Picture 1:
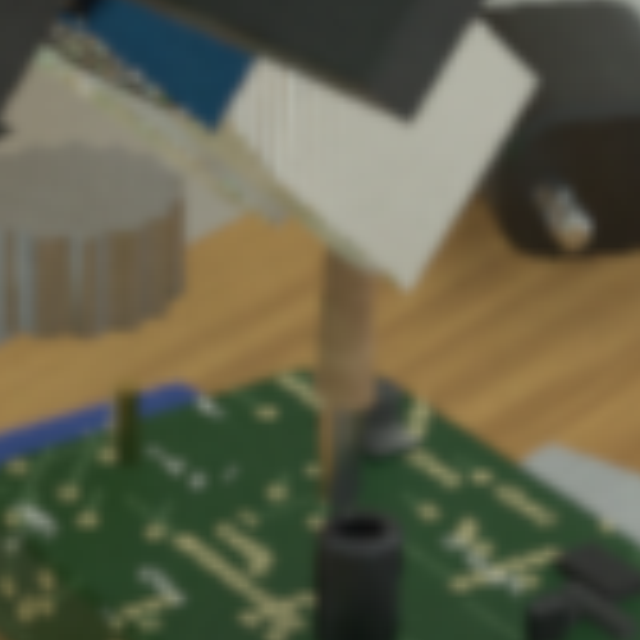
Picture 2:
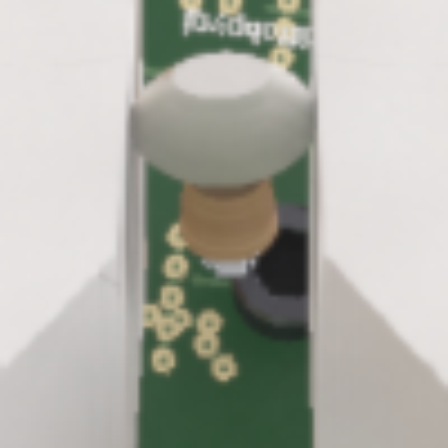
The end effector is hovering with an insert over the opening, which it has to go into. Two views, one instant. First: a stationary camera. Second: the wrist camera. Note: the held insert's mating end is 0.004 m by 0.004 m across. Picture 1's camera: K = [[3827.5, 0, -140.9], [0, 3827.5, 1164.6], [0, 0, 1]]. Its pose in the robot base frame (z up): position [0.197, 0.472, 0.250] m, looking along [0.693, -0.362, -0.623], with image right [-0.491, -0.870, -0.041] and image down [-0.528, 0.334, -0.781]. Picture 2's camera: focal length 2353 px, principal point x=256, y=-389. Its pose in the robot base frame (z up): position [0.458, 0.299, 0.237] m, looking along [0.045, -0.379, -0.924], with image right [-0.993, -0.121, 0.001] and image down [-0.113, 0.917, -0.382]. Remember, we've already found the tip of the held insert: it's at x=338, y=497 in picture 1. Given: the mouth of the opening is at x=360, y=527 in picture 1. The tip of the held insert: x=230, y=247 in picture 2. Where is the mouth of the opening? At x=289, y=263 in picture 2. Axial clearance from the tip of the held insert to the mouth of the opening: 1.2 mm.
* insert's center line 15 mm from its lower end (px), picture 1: x=345, y=354
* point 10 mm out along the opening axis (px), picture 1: x=364, y=433
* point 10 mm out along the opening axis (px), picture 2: x=291, y=243
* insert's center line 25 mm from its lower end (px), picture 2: x=227, y=189
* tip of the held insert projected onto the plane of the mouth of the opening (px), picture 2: x=230, y=250
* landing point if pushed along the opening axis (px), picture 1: x=337, y=508
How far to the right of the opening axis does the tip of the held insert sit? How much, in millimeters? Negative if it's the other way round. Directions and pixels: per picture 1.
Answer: -2.2
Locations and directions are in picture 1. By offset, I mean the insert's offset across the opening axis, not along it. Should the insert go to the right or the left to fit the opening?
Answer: It should go to the right.
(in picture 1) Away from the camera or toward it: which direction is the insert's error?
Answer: Away from the camera.
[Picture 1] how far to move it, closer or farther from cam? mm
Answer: closer, 3.6 mm
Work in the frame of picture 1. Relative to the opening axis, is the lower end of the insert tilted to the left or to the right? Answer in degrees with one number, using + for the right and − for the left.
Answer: 0
